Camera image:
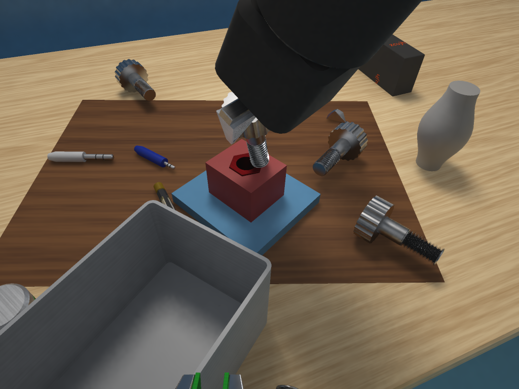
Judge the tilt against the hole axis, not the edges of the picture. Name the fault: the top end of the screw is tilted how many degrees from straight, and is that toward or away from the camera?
11 degrees toward the camera
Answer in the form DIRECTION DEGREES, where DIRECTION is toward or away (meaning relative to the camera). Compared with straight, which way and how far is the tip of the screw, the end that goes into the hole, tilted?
away 11
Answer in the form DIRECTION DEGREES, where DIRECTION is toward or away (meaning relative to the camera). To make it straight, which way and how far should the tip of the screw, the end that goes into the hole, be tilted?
toward 11
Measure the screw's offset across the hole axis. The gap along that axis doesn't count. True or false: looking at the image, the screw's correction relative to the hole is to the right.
False
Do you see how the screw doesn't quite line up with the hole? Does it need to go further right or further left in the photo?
It needs to go further left.
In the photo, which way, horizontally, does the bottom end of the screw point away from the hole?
Right
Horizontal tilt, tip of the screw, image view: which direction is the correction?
Left
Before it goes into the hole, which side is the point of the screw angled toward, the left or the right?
It's angled toward the right.
